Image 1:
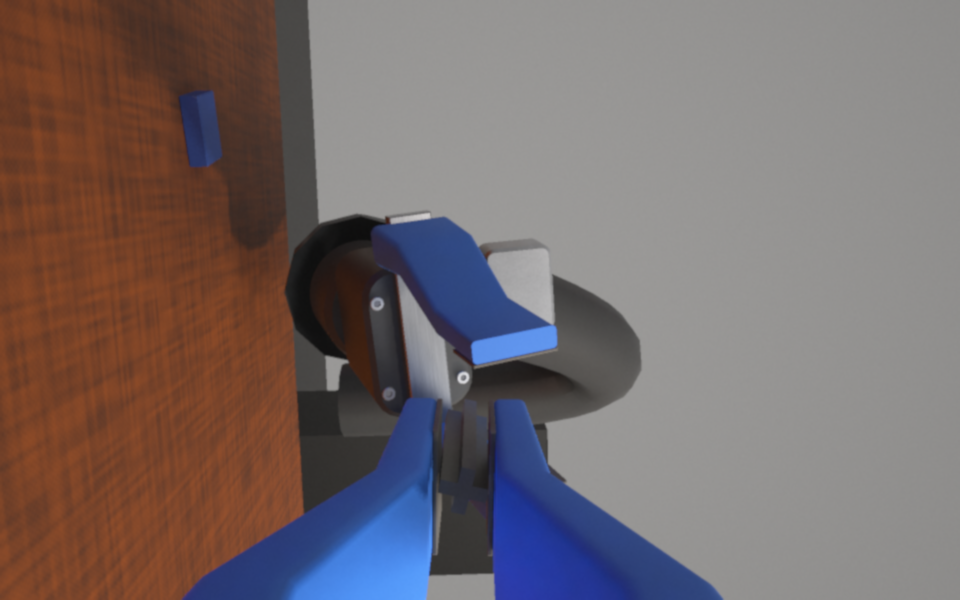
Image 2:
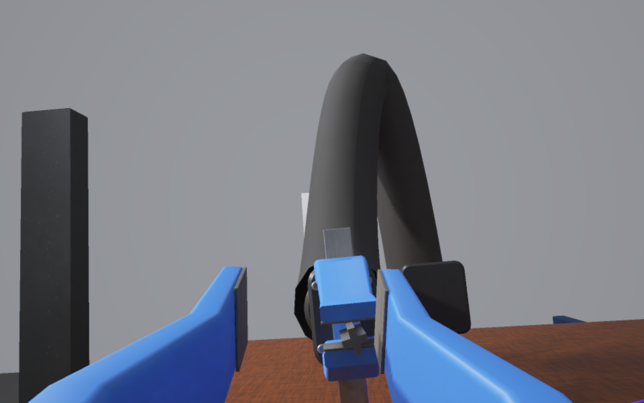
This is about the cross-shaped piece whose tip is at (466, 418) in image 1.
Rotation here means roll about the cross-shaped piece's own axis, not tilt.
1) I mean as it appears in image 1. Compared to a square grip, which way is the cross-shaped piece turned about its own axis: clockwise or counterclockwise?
clockwise
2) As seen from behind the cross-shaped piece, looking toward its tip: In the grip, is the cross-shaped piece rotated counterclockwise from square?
no
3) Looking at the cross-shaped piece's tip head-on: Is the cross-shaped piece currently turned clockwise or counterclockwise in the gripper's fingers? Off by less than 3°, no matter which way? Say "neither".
counterclockwise
